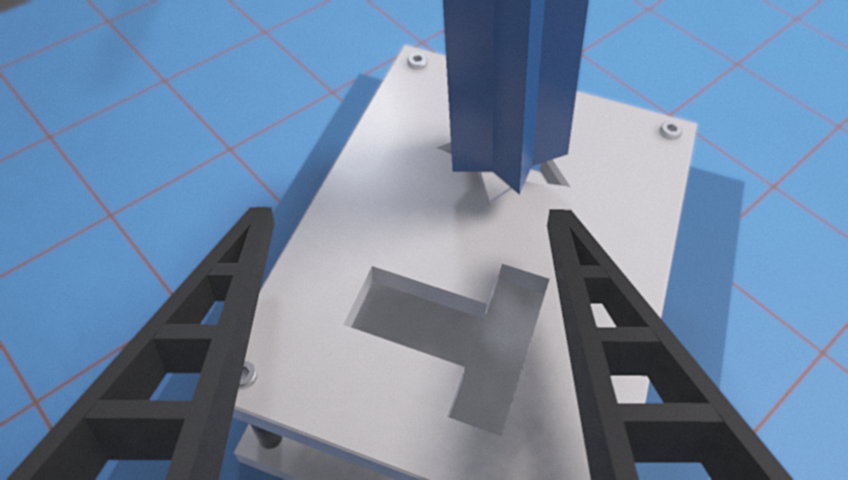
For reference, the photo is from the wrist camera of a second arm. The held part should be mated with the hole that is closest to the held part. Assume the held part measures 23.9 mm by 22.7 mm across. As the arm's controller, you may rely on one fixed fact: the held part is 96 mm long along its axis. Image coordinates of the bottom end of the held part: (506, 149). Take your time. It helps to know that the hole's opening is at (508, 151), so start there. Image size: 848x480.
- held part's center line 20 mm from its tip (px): (509, 73)
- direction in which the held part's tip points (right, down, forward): [0.07, 0.60, 0.80]
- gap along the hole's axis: 0.58 cm
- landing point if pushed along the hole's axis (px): (502, 168)
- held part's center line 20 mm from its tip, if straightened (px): (520, 75)
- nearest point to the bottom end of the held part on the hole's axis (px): (512, 132)
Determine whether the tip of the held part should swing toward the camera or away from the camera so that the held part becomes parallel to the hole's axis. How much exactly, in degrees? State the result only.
1 degree away
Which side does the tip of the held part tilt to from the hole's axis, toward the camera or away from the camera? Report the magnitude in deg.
1 degree toward
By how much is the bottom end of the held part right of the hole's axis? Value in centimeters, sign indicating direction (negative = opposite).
-0.05
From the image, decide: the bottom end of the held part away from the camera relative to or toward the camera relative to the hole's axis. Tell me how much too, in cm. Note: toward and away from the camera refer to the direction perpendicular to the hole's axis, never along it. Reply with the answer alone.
0.50 cm toward
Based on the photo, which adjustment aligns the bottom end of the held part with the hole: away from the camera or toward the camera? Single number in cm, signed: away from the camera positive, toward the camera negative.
0.50
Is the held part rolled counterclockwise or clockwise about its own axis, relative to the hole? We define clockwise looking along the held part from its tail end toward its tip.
counterclockwise
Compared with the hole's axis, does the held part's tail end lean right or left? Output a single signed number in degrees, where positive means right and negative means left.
-6
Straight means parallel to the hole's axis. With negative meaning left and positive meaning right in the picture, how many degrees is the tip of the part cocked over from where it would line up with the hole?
6°
